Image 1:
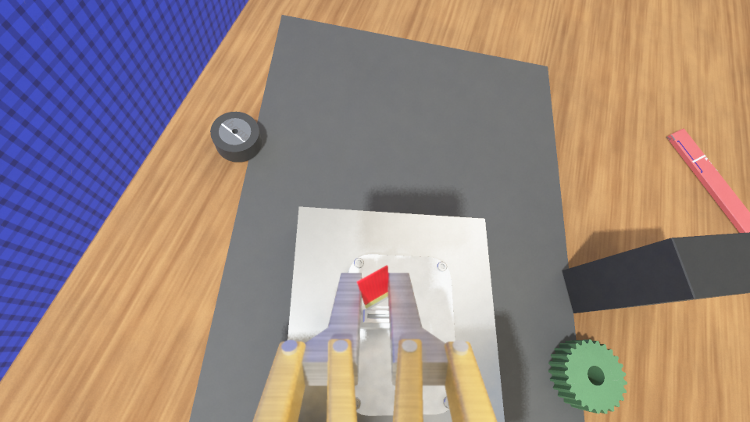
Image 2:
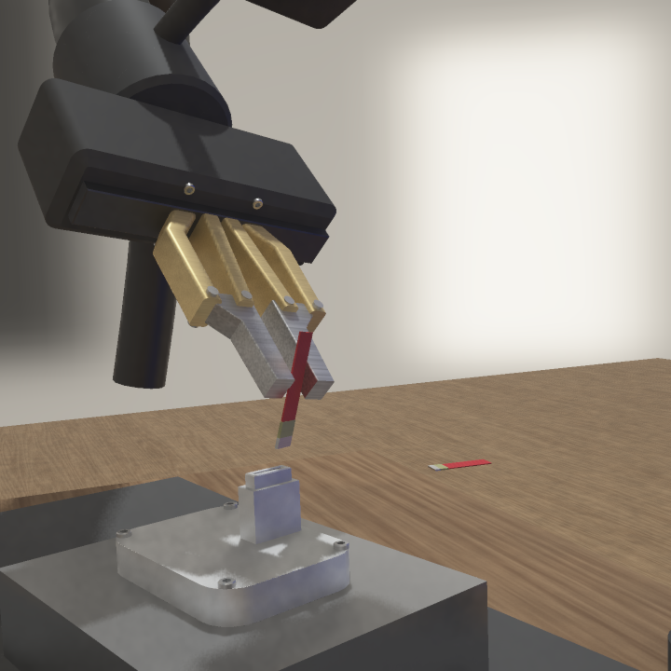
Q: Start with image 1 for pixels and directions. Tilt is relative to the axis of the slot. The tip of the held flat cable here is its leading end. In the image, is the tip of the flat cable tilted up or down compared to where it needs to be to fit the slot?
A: down
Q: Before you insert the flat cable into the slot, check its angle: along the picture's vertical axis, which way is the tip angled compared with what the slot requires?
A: Down
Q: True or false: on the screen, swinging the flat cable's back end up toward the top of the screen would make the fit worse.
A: True
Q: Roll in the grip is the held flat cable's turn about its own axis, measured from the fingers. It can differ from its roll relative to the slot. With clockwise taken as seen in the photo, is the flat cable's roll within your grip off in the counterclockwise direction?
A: Yes
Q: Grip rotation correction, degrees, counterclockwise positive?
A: -29°
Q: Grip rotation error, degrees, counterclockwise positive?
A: +29°
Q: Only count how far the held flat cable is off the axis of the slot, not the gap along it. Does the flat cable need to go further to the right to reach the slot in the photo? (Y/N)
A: Y
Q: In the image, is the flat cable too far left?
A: Yes
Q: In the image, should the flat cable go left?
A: No
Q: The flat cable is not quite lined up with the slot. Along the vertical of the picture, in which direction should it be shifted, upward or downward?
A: Downward
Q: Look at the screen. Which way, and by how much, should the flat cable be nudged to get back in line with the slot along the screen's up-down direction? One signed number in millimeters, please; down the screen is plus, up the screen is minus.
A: +5.2 mm
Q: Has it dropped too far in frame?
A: No
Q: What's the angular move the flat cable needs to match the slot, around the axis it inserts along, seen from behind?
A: 29 degrees clockwise
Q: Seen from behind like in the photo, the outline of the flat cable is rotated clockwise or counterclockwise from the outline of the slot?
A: counterclockwise
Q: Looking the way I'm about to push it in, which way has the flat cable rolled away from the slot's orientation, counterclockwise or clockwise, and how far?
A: Counterclockwise, 29°.
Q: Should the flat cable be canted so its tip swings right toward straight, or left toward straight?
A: Left
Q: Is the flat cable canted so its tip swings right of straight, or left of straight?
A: Right
